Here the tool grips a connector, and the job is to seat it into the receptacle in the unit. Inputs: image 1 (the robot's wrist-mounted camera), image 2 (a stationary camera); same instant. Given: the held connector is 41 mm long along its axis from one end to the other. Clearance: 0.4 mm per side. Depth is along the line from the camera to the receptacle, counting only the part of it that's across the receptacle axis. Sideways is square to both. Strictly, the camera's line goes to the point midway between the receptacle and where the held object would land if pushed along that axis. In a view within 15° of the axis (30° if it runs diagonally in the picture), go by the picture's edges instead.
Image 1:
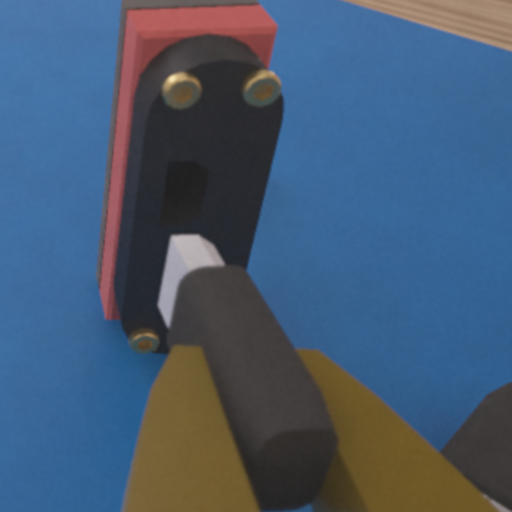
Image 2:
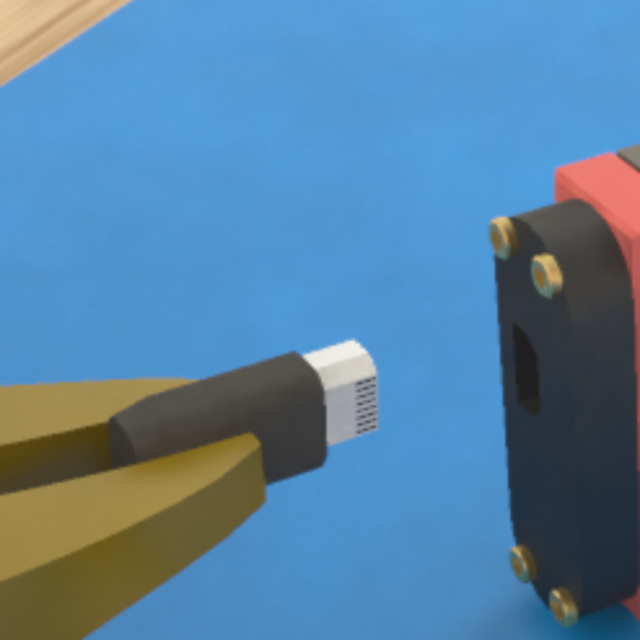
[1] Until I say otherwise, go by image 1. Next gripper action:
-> Tilt the connector's back end 5 degrees to the left, pivoting on its tip. Twist it 2 degrees anticlockwise, as seen from its back end. Move the connector 0.005 m to the right and 0.004 m further from the camera. Then push it straight in.
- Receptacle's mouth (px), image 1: [184, 194]
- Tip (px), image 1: [185, 269]
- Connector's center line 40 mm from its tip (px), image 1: [287, 468]
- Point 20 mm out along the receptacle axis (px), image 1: [211, 260]
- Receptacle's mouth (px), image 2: [526, 373]
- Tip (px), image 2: [367, 390]
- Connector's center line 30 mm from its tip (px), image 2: [190, 447]
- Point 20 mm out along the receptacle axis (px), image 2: [413, 410]
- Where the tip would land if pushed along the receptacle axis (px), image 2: [508, 344]
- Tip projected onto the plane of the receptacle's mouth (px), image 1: [154, 185]

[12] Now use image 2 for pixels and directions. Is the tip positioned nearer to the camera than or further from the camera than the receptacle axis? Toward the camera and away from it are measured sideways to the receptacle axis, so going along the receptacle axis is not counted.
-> Further

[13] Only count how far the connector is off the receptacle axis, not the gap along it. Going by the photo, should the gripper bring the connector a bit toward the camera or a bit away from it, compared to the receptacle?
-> A bit toward the camera, 4 mm.
